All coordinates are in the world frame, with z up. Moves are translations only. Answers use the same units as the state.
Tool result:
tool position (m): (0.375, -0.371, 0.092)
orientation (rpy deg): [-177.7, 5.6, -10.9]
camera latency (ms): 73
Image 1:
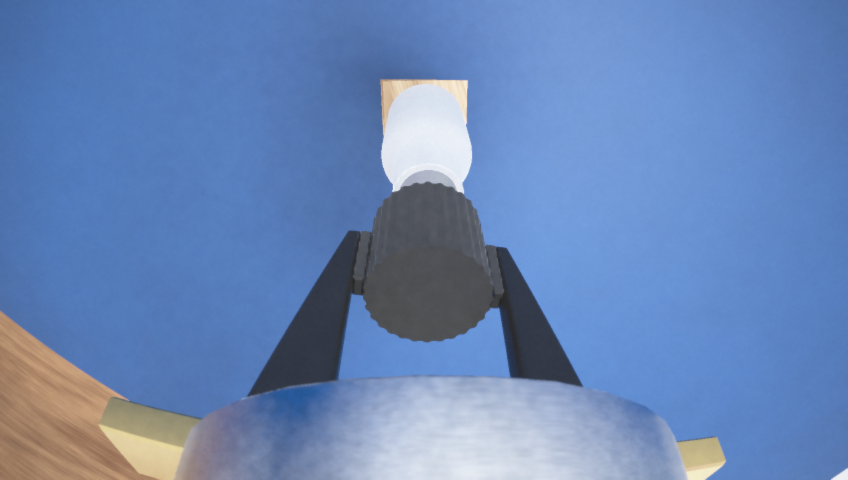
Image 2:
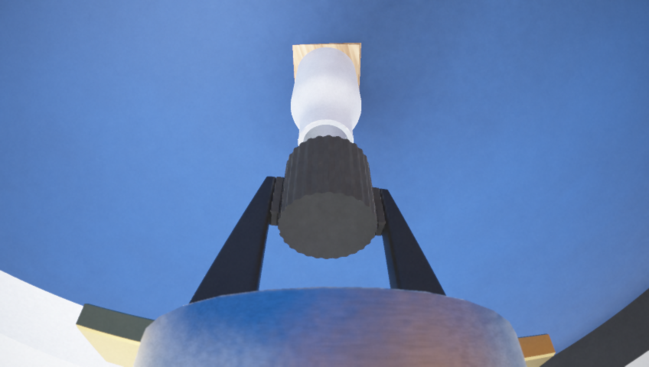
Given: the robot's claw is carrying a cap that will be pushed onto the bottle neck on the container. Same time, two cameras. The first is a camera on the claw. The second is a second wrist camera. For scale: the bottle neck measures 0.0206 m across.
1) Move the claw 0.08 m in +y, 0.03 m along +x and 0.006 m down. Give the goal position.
(0.405, -0.291, 0.086)
